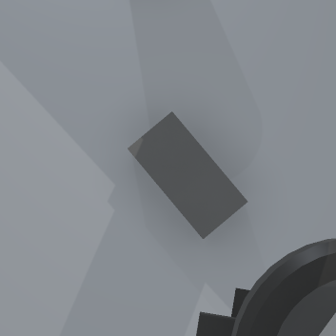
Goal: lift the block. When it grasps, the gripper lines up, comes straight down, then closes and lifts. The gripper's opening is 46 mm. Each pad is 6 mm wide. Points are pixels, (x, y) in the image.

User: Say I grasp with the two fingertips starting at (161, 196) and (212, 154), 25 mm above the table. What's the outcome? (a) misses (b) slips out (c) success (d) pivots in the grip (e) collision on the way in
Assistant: c
